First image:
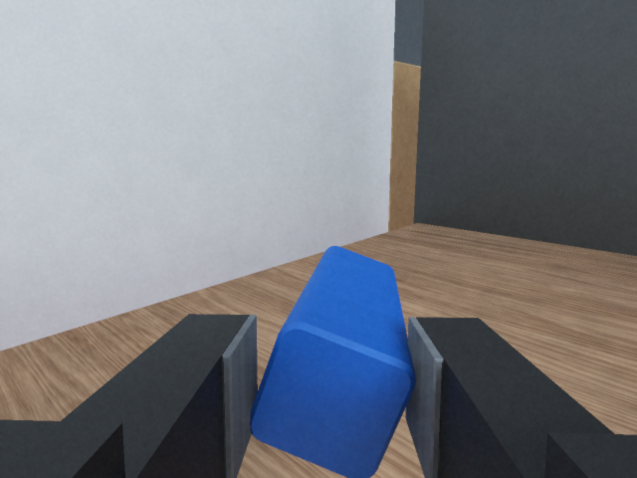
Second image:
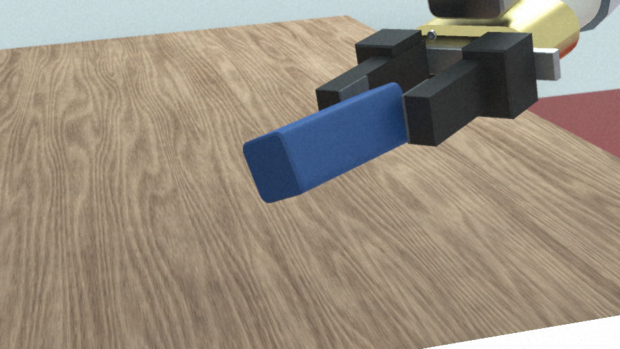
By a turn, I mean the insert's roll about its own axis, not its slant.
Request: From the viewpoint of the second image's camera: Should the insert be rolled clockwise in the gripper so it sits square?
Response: yes
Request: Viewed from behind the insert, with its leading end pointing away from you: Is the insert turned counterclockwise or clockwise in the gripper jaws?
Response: clockwise
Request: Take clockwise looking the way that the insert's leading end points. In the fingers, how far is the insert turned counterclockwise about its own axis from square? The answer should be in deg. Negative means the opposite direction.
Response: -20
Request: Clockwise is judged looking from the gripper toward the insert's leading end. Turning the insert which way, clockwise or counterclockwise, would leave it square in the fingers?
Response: counterclockwise
